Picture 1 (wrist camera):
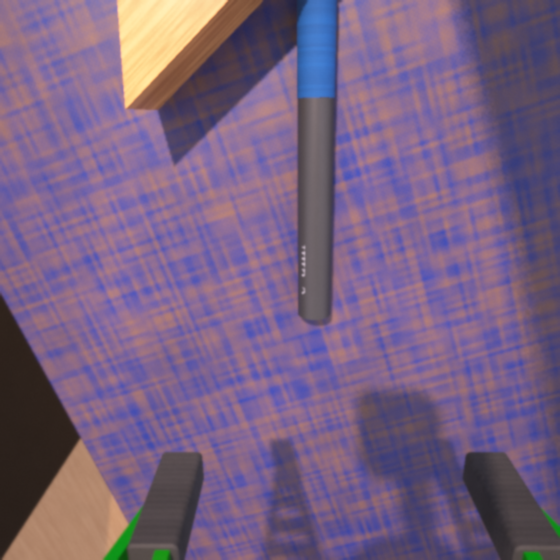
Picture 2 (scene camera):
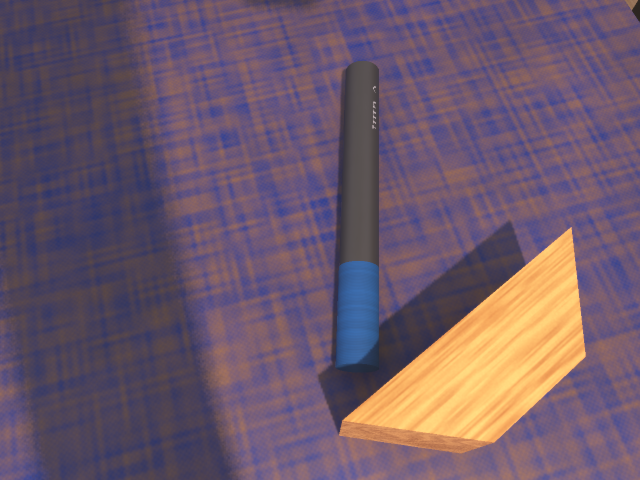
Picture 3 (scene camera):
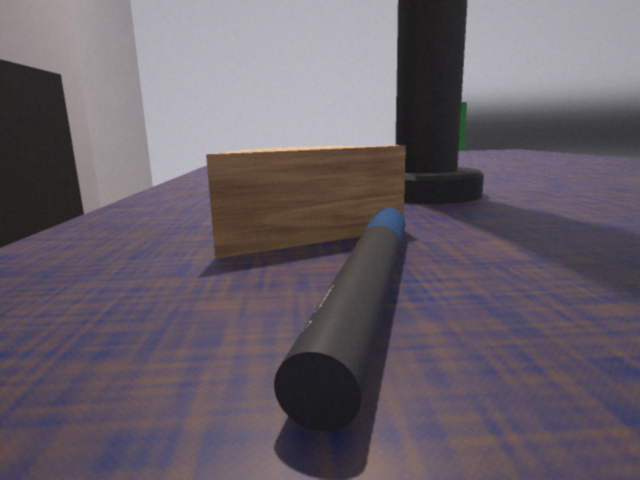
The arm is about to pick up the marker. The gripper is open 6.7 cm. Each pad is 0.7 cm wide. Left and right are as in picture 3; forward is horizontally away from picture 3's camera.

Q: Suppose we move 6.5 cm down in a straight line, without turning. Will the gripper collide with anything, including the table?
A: No
